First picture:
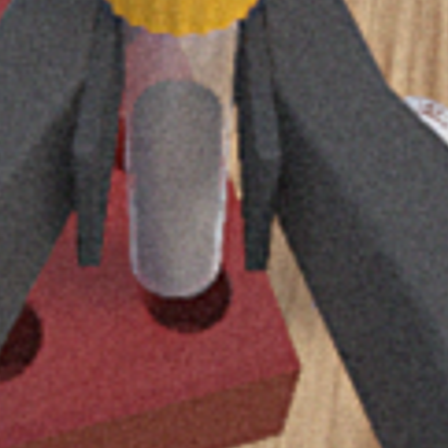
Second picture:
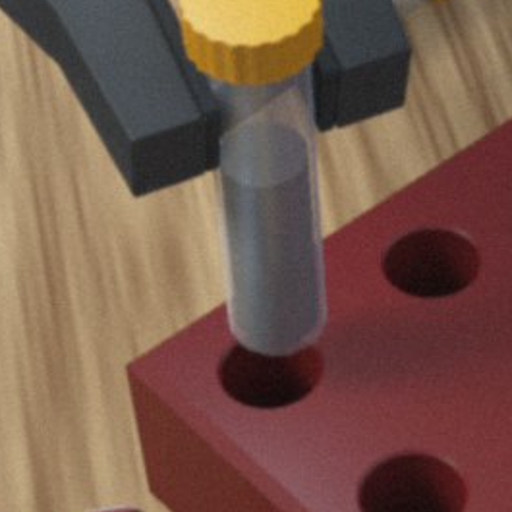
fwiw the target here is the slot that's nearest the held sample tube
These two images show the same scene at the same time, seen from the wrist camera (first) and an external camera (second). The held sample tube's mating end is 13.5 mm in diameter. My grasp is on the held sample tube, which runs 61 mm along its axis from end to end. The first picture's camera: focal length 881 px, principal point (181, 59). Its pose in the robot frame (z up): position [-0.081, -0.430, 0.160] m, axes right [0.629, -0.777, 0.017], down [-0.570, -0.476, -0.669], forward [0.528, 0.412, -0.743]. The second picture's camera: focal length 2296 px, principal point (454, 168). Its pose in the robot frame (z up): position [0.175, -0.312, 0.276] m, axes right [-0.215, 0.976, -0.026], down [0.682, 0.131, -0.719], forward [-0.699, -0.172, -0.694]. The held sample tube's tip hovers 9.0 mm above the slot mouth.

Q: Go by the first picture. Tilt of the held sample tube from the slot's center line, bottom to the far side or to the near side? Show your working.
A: If it were straight, the held sample tube would be seen about 29° from end-on
It's seen about 33° from end-on
Its top leans 33 - 29 = 4° to the far side, so its bottom points to the near side
So: Near side

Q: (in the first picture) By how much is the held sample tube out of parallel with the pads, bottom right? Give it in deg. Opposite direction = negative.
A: 0
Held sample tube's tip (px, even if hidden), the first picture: (175, 260)
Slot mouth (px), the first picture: (186, 289)
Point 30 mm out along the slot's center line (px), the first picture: (190, 183)
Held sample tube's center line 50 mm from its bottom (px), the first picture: (180, 15)
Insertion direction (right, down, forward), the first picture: [-0.02, 0.67, 0.74]
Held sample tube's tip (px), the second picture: (278, 321)
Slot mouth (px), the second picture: (270, 367)
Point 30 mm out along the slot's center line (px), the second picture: (252, 218)
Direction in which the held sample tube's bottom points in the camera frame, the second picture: [0.00, 0.68, 0.73]
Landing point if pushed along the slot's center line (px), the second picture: (283, 363)
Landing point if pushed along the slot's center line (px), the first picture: (174, 288)

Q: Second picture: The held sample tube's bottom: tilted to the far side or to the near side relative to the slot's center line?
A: Far side

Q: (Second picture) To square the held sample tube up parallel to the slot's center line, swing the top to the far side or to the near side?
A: Far side
